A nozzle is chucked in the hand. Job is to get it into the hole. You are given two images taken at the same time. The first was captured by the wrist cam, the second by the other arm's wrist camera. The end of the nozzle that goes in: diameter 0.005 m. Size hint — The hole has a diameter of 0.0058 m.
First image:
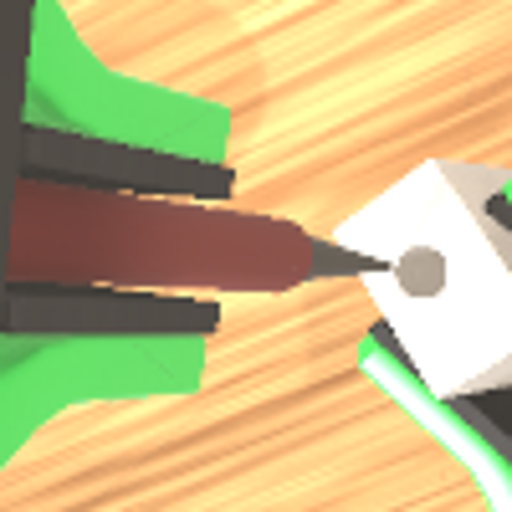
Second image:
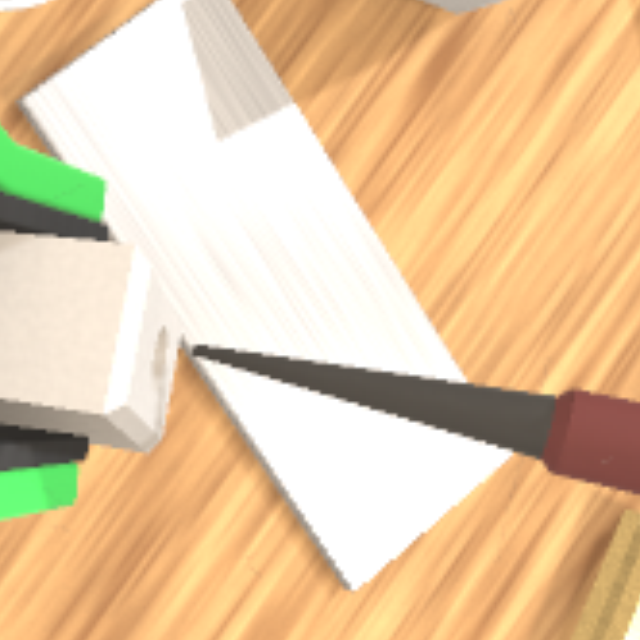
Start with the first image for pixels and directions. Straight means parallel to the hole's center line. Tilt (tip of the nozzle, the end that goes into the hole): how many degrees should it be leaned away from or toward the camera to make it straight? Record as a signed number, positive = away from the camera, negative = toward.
-5°

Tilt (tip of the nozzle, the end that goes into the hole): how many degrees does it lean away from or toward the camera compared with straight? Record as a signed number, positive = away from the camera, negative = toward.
5°

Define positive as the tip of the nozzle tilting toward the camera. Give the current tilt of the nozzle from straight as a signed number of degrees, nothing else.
-5

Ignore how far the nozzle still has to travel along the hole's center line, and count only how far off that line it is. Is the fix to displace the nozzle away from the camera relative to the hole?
No

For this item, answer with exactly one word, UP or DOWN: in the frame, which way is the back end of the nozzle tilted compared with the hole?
UP

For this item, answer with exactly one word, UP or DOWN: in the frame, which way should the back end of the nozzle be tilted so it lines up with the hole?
DOWN
